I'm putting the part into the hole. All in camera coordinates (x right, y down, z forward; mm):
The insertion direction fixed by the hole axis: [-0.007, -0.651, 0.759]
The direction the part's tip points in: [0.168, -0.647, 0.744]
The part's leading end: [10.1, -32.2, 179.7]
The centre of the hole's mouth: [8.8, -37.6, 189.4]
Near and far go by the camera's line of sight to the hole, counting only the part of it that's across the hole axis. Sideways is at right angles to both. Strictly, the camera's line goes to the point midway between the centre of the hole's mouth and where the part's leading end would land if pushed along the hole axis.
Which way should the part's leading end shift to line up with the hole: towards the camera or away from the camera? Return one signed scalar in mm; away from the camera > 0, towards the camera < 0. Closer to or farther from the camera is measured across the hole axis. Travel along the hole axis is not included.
2.1
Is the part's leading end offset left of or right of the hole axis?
right
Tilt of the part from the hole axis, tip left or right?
right
